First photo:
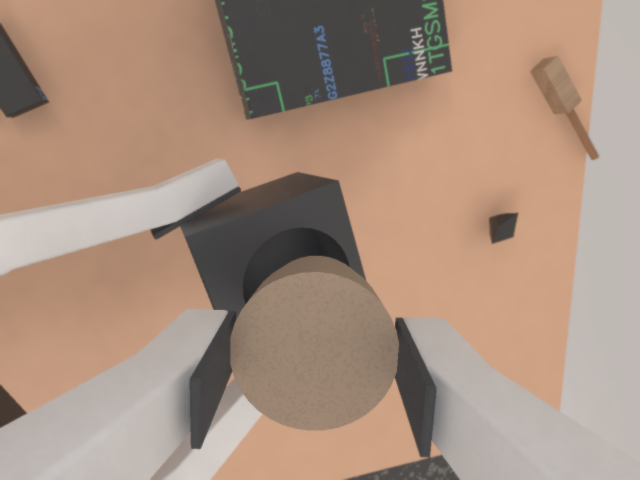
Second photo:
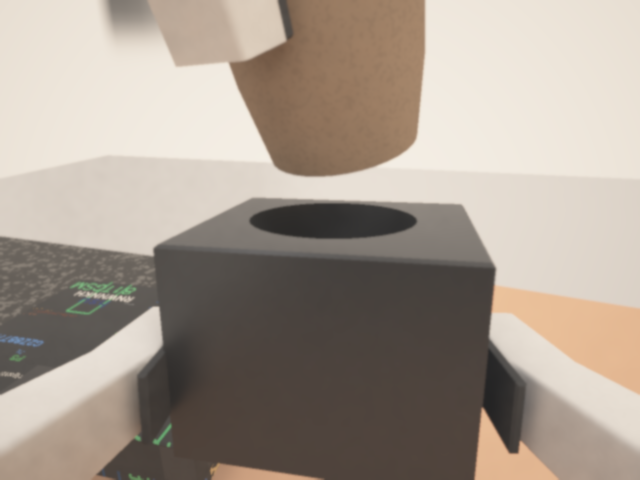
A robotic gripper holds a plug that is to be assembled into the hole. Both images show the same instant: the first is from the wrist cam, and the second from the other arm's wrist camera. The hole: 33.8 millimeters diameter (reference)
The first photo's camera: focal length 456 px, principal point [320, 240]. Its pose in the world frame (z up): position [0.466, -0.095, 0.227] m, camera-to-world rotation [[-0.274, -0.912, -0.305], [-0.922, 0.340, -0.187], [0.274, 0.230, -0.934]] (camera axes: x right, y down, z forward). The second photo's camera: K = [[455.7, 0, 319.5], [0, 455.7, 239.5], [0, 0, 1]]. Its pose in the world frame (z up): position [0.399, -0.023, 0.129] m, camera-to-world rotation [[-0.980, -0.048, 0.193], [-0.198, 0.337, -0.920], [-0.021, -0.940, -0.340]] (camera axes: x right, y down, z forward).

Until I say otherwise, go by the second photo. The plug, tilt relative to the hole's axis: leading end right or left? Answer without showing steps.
right
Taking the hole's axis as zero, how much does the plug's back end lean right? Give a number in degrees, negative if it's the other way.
-10
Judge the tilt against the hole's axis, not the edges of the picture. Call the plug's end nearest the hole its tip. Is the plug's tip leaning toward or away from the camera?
It's leaning away from the camera.
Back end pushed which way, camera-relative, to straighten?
Away from the camera.
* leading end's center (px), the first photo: [316, 306]
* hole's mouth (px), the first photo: [299, 283]
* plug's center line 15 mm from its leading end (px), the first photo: [315, 328]
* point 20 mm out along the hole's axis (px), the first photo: [323, 305]
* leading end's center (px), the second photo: [343, 143]
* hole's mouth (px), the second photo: [332, 217]
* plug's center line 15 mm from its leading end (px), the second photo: [328, 63]
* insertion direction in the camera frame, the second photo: [0.00, 0.97, 0.26]
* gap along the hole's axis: 1.49 cm
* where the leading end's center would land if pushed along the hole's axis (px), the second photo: [342, 218]
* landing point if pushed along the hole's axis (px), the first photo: [299, 290]
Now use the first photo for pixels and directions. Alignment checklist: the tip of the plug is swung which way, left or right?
right
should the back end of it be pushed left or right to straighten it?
right
